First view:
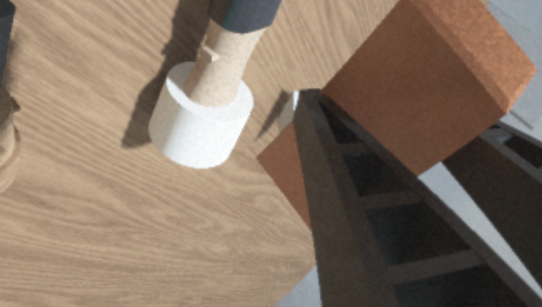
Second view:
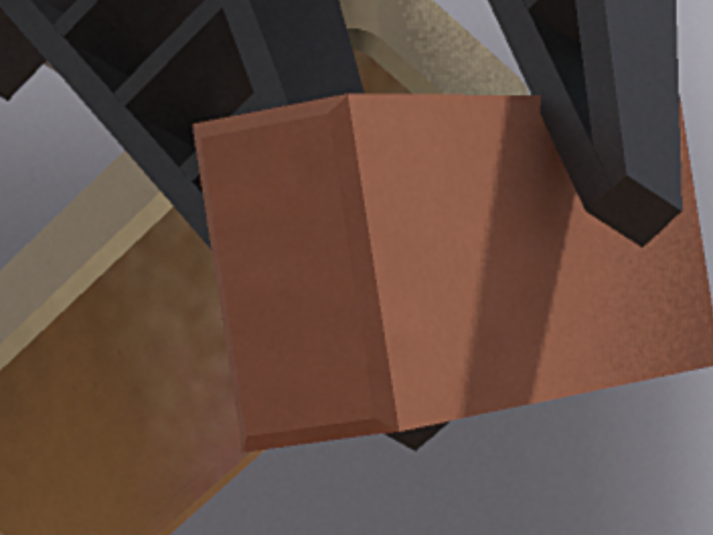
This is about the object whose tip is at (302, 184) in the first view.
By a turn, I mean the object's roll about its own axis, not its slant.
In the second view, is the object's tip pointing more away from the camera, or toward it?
Toward
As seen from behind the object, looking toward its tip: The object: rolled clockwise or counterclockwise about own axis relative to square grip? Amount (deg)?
Counterclockwise, 31°
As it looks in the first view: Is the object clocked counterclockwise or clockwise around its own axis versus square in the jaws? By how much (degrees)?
Counterclockwise, 31°
